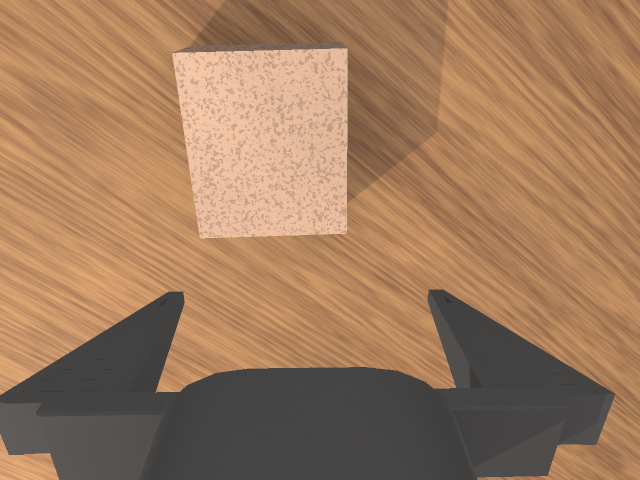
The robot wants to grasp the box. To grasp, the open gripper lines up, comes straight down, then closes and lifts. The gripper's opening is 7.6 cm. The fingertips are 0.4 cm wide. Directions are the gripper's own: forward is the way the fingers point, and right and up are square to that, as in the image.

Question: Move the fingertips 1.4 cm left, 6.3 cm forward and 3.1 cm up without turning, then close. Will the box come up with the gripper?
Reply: Yes

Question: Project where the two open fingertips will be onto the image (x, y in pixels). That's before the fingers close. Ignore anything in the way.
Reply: (174, 145) and (364, 145)

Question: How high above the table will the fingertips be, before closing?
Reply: 1.7 cm

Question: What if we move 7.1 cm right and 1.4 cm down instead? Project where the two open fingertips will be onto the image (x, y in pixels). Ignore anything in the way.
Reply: (408, 331) and (636, 328)

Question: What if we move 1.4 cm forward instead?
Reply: (193, 273) and (418, 272)
